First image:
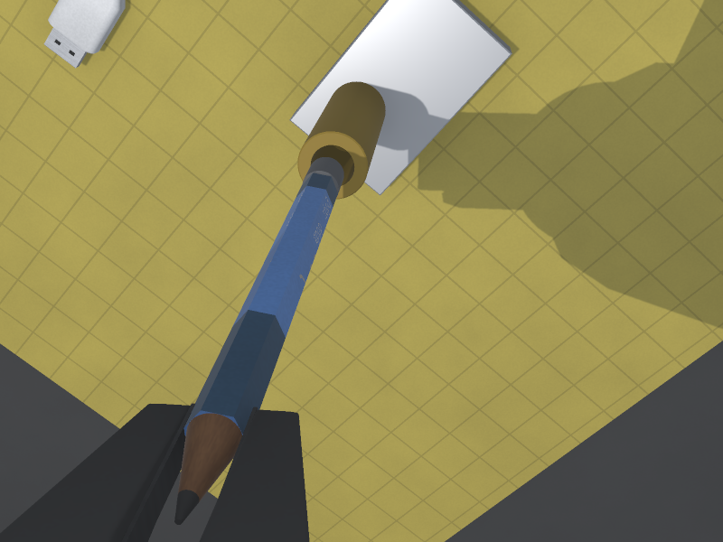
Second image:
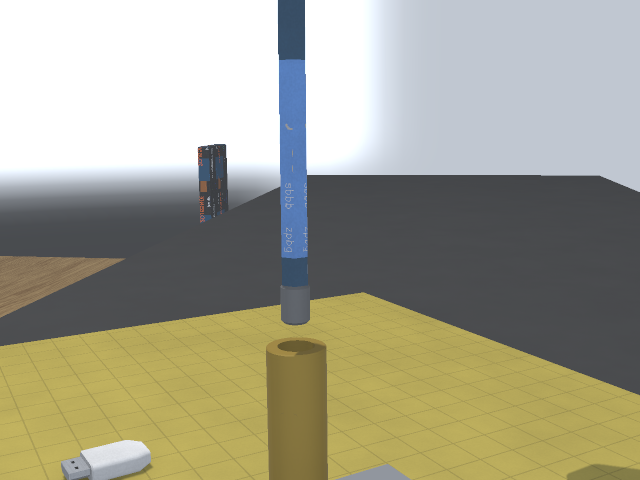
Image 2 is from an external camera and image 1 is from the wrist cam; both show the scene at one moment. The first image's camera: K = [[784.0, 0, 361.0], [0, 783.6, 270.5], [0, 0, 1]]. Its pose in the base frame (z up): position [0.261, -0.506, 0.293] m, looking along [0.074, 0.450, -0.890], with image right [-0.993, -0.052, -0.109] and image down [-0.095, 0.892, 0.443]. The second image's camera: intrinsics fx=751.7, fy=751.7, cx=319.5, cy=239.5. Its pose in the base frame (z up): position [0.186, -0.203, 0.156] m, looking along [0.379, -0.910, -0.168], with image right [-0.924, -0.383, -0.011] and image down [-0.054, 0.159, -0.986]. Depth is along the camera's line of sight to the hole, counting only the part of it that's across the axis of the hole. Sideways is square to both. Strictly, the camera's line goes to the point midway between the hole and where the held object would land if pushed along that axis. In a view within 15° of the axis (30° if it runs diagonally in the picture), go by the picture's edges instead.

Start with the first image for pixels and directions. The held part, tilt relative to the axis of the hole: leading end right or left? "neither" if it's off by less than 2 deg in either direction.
neither

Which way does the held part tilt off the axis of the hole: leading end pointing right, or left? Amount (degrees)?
0 deg

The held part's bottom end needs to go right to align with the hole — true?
Yes

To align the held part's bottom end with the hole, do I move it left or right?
Right

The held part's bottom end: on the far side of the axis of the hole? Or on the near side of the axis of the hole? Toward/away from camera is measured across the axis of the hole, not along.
Near side

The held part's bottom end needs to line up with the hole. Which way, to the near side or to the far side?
Far side
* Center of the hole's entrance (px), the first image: [332, 166]
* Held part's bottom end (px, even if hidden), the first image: [326, 172]
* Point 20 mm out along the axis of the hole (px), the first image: [321, 190]
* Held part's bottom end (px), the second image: [295, 322]
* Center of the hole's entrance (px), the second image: [296, 345]
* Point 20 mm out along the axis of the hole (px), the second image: [295, 289]
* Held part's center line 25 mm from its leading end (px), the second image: [294, 250]
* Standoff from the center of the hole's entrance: 8.2 mm
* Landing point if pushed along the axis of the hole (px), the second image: [296, 345]
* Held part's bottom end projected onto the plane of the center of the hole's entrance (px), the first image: [331, 163]

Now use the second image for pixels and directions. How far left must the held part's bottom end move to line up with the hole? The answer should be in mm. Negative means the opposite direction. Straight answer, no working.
0.0
